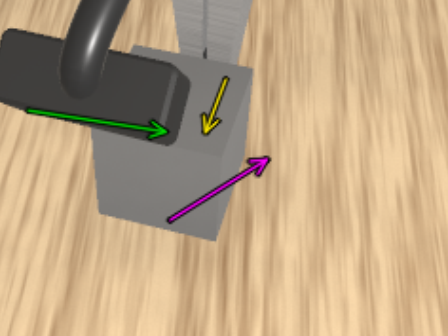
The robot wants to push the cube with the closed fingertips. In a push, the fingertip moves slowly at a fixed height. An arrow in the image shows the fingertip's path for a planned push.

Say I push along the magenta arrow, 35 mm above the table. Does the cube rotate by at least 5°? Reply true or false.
true
